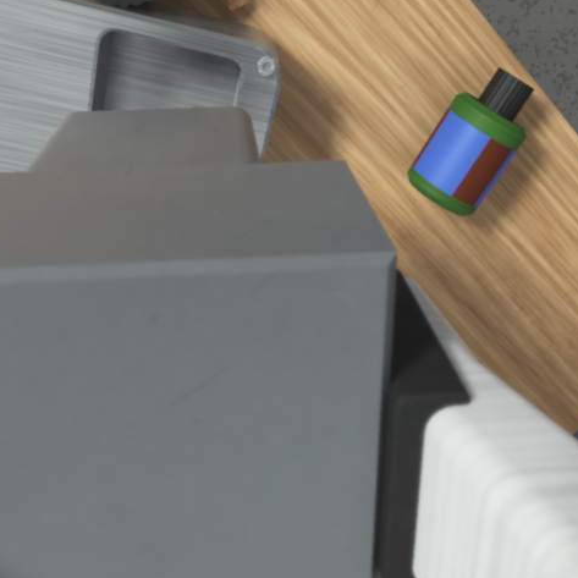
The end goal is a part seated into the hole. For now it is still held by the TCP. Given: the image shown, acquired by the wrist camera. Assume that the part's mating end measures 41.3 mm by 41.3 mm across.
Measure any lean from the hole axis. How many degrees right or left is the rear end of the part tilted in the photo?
3° right.
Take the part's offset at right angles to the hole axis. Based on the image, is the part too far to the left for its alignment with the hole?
No
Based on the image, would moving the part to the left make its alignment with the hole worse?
No
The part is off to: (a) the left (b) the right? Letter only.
b
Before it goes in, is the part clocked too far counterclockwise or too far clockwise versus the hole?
counterclockwise
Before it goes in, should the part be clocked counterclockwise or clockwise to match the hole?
clockwise
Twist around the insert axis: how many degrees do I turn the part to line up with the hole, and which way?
14°, clockwise
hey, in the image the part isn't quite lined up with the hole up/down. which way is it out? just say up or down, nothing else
down
